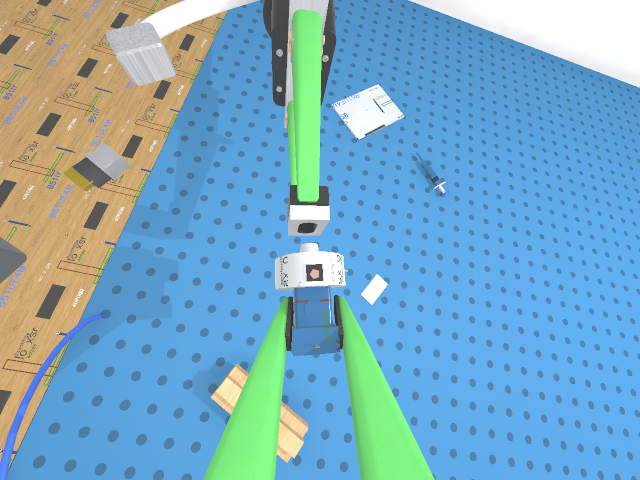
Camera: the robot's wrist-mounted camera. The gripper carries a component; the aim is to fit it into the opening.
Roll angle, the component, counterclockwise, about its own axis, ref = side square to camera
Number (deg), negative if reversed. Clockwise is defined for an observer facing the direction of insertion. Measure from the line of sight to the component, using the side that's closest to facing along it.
-5
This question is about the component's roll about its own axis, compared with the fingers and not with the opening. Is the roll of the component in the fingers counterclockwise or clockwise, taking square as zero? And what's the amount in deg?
6° clockwise
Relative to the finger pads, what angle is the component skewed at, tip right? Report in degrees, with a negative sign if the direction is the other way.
-1
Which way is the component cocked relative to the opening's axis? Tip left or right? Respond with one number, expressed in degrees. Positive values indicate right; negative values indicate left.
-1
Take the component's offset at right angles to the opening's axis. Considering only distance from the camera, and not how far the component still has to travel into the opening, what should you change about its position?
Move it farther from the camera
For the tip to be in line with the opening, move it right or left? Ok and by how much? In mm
1 mm left
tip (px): [308, 247]
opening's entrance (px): [306, 228]
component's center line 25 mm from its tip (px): [310, 286]
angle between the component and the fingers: 46°
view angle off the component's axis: 79°
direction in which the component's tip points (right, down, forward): [-0.05, -0.97, 0.25]
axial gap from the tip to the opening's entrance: 15 mm
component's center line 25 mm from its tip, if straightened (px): [309, 286]
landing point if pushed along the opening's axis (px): [307, 224]
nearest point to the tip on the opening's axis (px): [307, 249]
